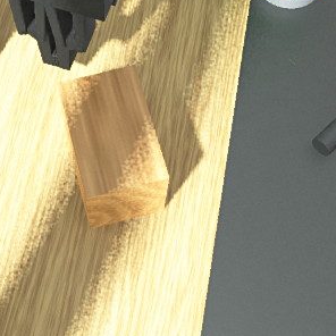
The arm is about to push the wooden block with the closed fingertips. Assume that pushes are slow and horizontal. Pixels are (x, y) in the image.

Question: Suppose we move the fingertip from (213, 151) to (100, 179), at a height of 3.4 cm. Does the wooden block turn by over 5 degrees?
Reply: Yes

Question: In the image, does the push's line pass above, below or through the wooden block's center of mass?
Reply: Below it
